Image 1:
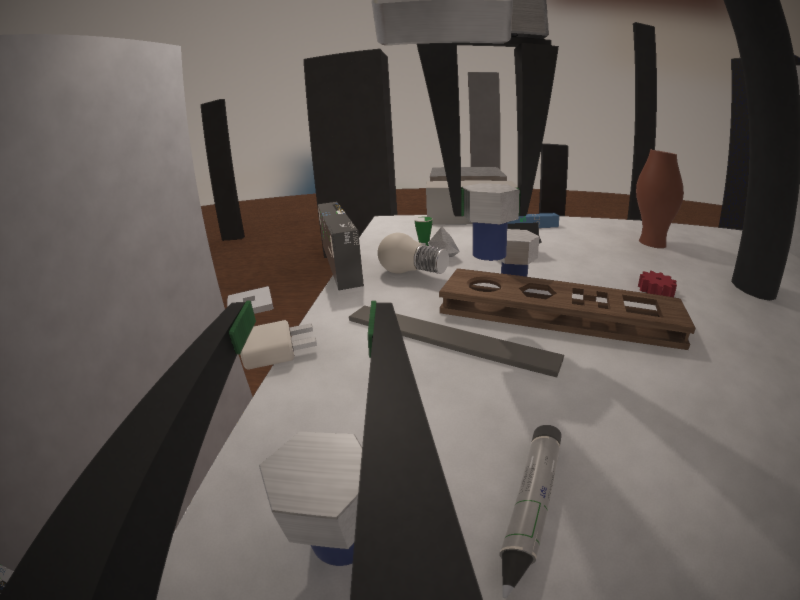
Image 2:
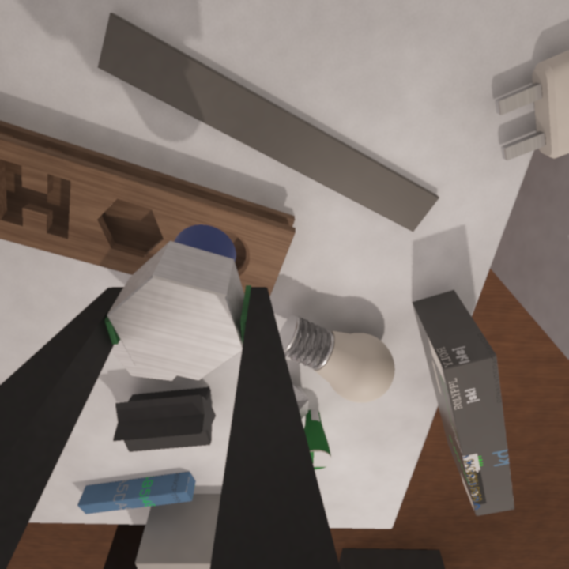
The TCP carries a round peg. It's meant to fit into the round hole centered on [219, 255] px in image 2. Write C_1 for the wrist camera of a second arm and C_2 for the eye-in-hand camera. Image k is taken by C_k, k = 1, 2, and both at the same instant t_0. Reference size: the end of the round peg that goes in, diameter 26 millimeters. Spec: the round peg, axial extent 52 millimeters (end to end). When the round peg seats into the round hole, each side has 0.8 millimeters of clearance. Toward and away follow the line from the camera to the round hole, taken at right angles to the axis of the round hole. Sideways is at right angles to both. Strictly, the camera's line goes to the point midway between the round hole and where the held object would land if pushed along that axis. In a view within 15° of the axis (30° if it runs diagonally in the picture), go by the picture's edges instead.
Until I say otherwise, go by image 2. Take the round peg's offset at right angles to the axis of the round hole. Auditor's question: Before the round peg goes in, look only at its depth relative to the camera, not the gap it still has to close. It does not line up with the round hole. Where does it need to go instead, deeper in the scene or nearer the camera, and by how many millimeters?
Deeper in the scene, 18.4 mm
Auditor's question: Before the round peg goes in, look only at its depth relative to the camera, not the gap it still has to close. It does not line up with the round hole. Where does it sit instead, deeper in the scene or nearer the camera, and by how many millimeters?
Nearer the camera, 18.4 mm
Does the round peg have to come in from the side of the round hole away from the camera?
No
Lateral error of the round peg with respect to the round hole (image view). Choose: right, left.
Left
